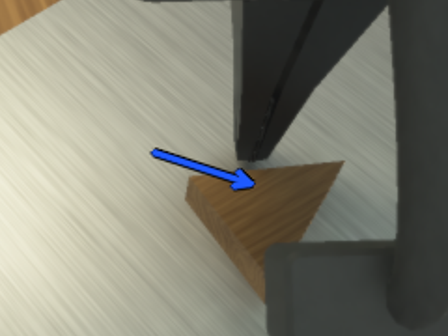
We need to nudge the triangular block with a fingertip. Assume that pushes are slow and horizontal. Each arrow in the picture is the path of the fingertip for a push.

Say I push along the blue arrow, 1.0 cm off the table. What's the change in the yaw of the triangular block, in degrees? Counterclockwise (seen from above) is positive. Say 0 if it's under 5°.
0
